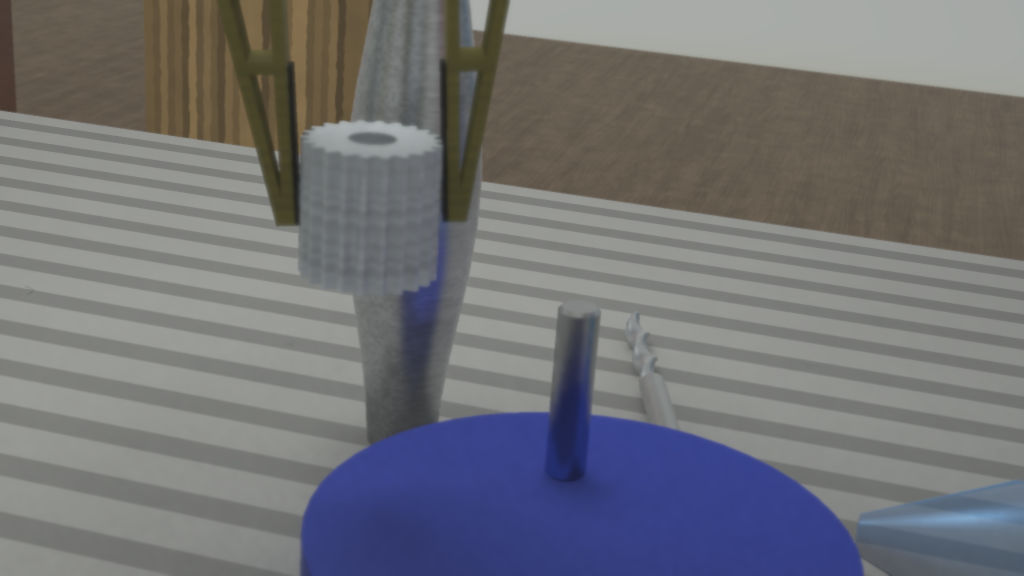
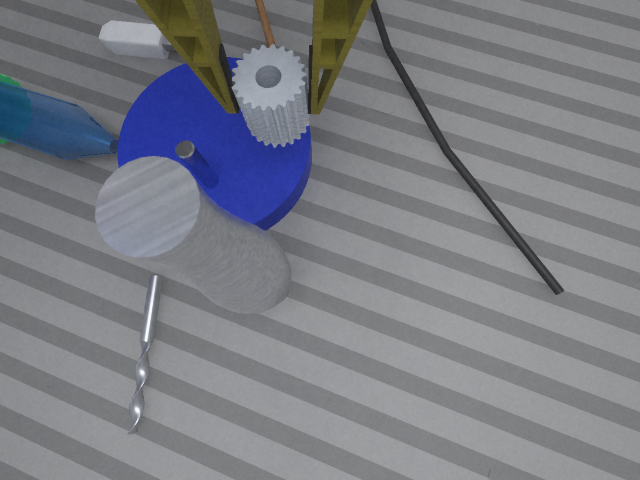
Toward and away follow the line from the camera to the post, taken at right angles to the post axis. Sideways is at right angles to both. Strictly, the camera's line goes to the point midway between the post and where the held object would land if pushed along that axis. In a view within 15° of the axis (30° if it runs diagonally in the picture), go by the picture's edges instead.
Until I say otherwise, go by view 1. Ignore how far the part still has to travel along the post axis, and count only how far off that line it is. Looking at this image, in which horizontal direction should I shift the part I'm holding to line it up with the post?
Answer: To the right.
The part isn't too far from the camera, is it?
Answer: No, it isn't.
